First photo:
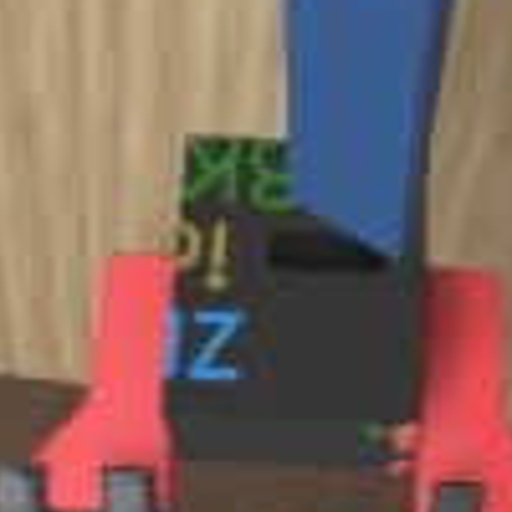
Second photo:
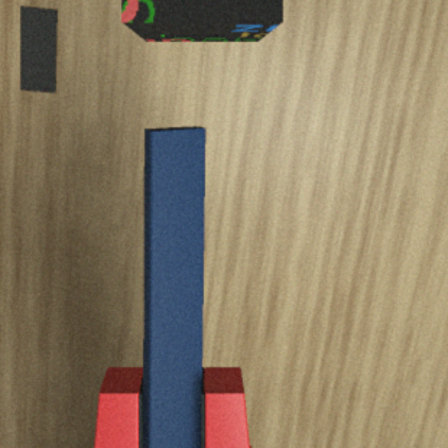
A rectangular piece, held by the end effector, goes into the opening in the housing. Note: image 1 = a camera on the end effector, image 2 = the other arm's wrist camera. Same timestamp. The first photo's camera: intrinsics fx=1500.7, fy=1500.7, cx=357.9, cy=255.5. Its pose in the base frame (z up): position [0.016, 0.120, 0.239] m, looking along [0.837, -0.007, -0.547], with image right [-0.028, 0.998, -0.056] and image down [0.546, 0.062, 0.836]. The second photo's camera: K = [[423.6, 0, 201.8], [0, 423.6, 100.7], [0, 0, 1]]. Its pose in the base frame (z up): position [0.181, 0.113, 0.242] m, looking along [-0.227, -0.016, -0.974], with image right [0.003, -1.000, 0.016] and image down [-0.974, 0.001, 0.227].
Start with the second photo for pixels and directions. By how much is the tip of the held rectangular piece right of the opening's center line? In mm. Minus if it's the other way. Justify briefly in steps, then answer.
Leading end at (175, 128), opening at (188, 35)
Gap along the axis ≈ 22.5 mm
Pushed straight in, it lands at (175, 33)
Its miss has a component of 13.1 px left
Scale that way ≈ 4.16 px/mm
Offset = 13.1 / 4.16 = 3.1 mm
Final answer: -3.1
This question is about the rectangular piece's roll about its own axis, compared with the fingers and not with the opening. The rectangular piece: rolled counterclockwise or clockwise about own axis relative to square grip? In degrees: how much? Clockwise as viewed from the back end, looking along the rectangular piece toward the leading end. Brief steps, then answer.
Across its leading end, its midline runs from (147, 130) to (201, 127)
Square in the fingers, that would run from (145, 128) to (205, 129)
So it's rolled about 30° clockwise
Final answer: Clockwise, 30°
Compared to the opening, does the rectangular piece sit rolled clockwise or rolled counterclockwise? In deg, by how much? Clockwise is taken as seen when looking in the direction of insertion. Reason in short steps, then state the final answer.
Across its leading end, its midline runs from (147, 130) to (201, 127)
Matched to the opening, that would run from (145, 128) to (205, 129)
So it's rolled about 30° clockwise
Final answer: Clockwise, 30°
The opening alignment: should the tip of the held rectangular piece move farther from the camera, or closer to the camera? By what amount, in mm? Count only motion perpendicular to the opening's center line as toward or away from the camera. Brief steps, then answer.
The second photo: leading end at (175, 128), opening at (188, 35)
The first photo: leading end at (353, 210), opening at (328, 251)
Let g be the gap along the axis, d the offset away from the second photo's camera, and s the offset to the right in the second photo
s ≈ -3.2 mm
In the second photo it looks 21.8 mm out along the axis: 0.99 g + 0.12 d = 21.8
In the first photo it looks 4.5 mm out along the axis: 0.38 g + 0.92 d + 0.1 s = 4.5
Solving: g = 22.5 mm, d = -4.1 mm
Final answer: Farther, 4.1 mm
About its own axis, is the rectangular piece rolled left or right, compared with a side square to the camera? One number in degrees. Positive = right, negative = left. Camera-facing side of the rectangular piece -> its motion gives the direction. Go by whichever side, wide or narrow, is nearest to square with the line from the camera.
26
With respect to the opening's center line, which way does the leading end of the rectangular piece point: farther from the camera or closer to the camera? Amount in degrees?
Closer, 2°
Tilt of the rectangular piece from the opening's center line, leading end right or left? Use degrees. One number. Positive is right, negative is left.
1
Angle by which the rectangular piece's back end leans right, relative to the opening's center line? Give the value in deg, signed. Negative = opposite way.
-1
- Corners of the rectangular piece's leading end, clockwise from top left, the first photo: (310, 161), (421, 224), (396, 261), (285, 196)
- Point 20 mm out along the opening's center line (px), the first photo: (328, 184)
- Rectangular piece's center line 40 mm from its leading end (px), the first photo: (366, 10)
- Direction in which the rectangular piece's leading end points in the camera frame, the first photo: [-0.03, 0.40, 0.92]
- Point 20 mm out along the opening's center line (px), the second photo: (188, 116)
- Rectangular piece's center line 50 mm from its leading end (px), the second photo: (173, 331)
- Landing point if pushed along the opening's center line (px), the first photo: (350, 283)
